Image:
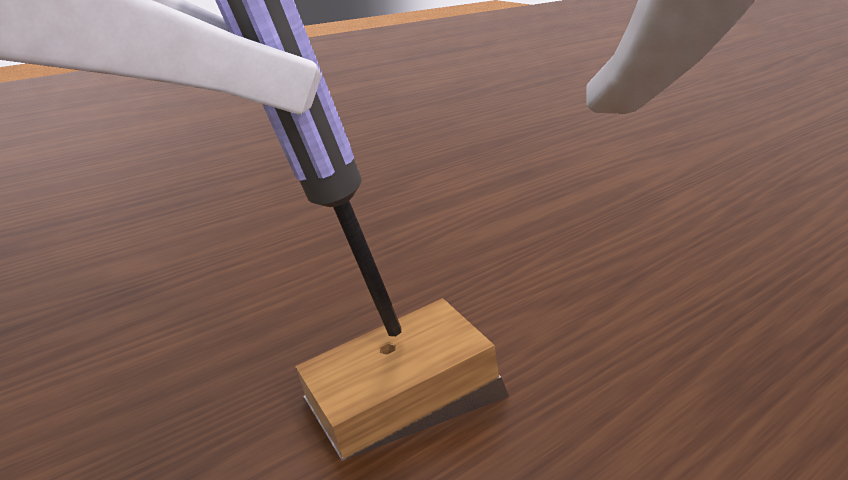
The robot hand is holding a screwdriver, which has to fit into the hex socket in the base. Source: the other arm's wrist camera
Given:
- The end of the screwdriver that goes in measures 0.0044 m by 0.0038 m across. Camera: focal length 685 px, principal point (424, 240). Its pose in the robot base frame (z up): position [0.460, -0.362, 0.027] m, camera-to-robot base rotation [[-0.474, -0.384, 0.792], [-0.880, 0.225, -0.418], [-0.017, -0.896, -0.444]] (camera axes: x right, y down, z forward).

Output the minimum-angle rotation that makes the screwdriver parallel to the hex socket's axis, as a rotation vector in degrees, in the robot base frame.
[8, -1, 0]
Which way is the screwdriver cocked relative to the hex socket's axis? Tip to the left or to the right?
Right
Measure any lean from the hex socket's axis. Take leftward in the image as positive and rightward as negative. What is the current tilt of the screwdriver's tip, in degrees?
-7.6°
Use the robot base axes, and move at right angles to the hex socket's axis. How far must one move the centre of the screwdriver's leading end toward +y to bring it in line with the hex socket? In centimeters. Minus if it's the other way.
0.3
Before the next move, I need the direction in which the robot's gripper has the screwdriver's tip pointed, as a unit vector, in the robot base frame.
[-0.01, -0.29, -0.96]
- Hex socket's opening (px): (387, 348)
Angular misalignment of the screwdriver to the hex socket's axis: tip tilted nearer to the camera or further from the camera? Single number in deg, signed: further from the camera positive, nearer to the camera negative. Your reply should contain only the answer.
1.9
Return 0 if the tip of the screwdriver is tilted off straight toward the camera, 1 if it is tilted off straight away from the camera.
1
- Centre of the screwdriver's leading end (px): (395, 332)
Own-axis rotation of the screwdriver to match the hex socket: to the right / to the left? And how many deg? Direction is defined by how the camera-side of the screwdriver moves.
5.6° left
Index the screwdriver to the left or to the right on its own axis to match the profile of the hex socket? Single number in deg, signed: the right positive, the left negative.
-5.6
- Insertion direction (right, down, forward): [0.16, 0.85, 0.51]
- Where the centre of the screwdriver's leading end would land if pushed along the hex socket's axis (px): (397, 342)
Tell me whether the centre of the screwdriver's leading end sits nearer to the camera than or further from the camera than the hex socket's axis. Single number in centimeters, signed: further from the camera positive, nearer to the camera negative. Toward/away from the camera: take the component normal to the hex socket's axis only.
0.1
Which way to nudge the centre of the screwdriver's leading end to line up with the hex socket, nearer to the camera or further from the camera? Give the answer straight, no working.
Nearer
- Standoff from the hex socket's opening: 0.4 cm
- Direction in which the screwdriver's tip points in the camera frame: [0.28, 0.79, 0.54]
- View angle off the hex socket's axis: 51.5°
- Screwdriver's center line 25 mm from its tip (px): (366, 263)
